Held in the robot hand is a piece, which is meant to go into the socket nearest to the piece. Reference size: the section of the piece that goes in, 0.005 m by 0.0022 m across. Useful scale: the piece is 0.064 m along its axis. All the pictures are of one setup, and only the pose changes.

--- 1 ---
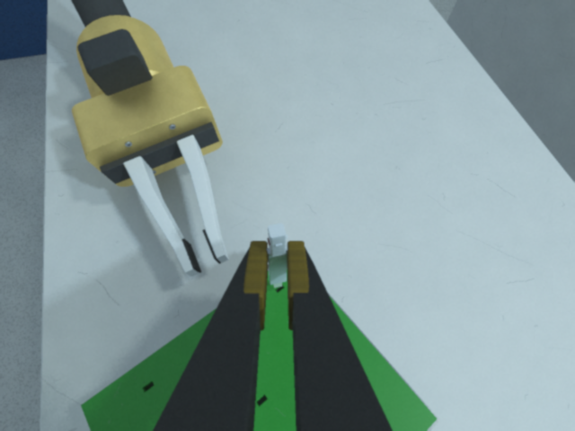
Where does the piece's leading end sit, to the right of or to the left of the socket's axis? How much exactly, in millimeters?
Left, 0.8 mm

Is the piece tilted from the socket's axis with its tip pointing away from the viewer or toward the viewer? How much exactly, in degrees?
Toward, 1°
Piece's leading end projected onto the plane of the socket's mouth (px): (278, 289)

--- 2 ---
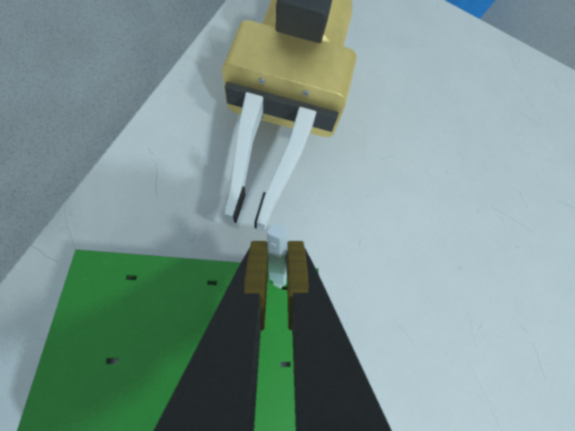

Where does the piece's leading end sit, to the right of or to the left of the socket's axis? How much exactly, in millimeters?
Left, 5.9 mm

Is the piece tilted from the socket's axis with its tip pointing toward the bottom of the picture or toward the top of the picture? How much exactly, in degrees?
Down, 6°
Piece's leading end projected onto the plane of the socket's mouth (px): (276, 286)

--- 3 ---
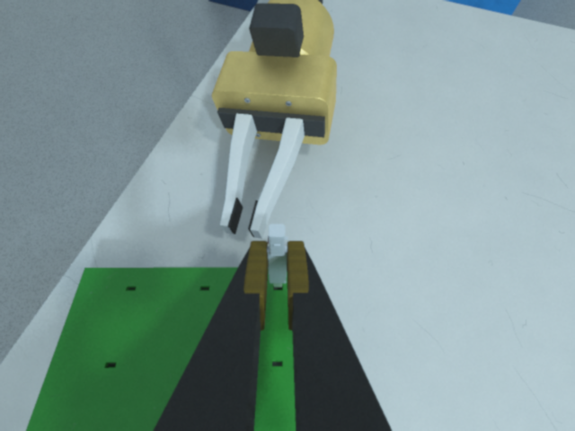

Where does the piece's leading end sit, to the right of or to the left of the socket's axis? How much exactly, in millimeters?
0.0 mm

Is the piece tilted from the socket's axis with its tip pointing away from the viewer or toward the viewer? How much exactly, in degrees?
0°
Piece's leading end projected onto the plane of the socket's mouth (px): (277, 287)

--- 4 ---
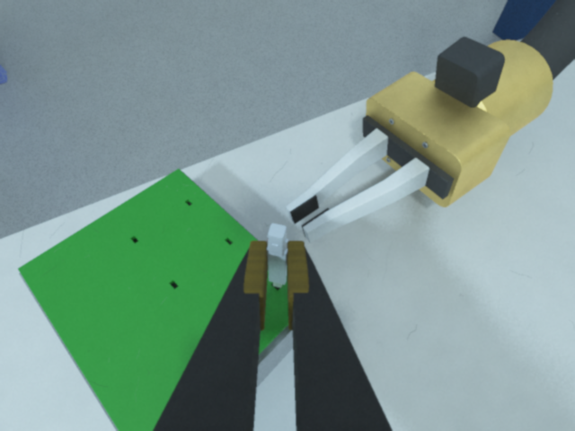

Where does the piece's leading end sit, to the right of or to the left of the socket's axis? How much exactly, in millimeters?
Right, 1.0 mm

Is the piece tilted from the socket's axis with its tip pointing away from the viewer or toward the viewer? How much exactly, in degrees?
0°
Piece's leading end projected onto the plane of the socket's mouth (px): (277, 286)

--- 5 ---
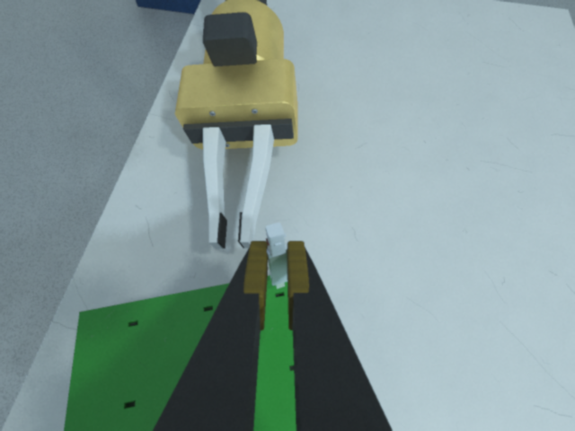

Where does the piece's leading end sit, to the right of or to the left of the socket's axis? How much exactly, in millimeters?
Right, 0.6 mm

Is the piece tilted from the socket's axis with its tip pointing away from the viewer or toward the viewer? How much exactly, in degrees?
Toward, 2°
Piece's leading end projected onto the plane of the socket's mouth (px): (280, 292)

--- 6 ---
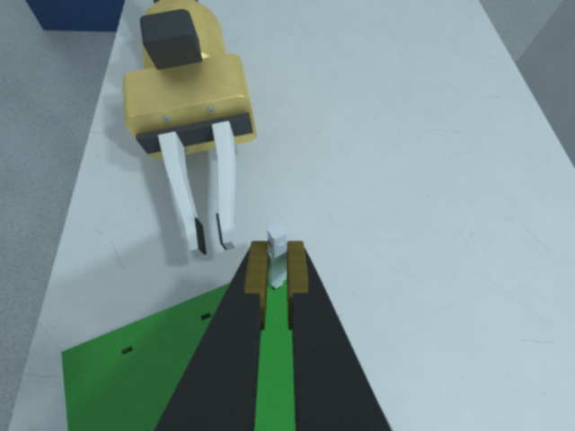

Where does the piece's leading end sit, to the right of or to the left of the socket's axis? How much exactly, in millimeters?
Right, 1.1 mm

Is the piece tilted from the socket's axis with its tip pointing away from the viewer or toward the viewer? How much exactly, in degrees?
0°
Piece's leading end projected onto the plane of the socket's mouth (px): (278, 287)

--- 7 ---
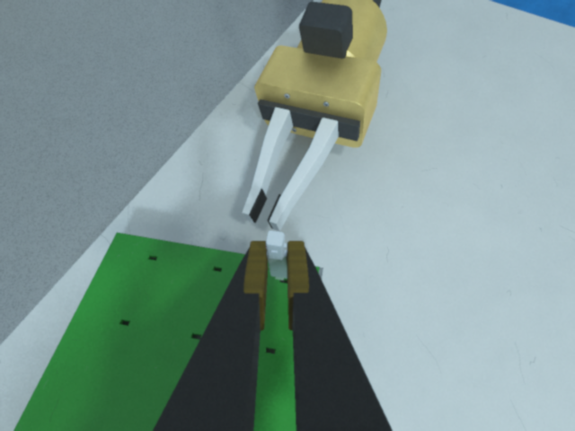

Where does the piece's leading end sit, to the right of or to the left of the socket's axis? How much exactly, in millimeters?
Left, 2.8 mm

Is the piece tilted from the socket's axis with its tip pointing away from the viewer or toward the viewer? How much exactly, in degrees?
Away, 6°
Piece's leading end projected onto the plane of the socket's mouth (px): (279, 284)

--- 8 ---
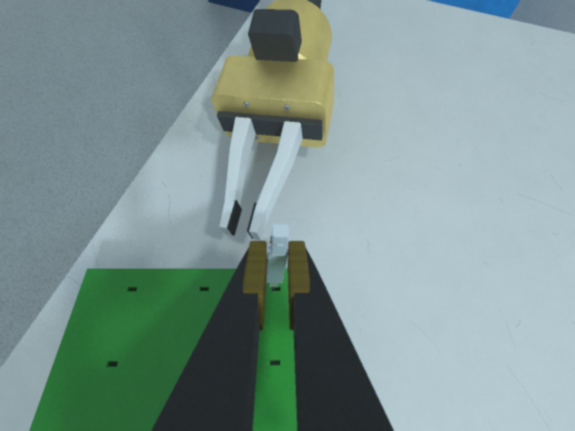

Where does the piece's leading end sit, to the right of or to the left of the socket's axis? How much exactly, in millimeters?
Left, 1.4 mm

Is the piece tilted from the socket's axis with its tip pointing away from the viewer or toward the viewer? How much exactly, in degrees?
0°
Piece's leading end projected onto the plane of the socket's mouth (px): (273, 290)
